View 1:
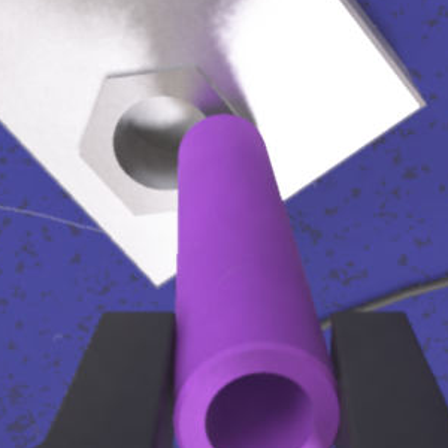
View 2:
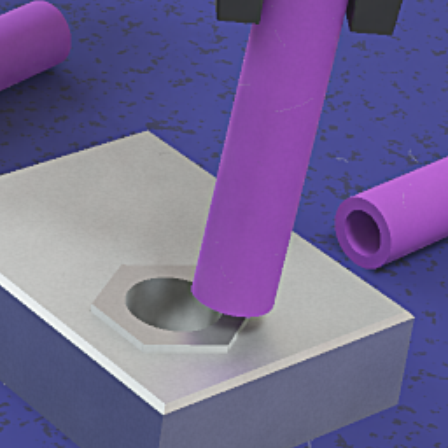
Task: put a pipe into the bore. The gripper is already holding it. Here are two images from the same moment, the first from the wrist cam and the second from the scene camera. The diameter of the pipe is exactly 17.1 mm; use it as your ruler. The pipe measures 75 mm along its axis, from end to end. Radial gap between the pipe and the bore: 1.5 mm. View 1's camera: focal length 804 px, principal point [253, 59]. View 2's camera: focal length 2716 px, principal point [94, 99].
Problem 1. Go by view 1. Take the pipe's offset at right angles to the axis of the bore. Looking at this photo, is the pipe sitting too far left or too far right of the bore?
It's sitting too far right.
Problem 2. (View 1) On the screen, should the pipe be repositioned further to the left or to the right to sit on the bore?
It should be repositioned further to the left.
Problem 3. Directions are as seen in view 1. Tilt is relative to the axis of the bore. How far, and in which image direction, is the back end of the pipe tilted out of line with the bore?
4° to the right
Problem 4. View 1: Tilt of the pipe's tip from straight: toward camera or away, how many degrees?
Away, 6°
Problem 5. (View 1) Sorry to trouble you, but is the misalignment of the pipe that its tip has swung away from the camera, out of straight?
Yes
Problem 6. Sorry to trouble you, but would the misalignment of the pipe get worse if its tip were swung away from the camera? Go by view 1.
Yes
